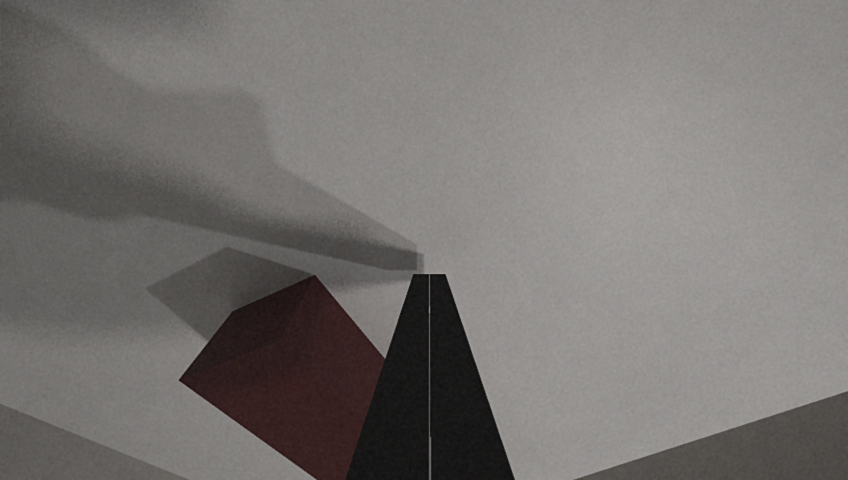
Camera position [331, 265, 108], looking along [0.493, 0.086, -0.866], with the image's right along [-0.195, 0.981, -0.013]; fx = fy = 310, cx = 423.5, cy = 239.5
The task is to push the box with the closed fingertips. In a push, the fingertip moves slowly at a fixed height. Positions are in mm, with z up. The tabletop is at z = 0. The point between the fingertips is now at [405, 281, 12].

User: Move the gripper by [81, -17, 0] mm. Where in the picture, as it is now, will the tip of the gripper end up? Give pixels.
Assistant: [365, 401]

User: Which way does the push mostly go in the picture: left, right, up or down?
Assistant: down

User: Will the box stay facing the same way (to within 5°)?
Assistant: No.
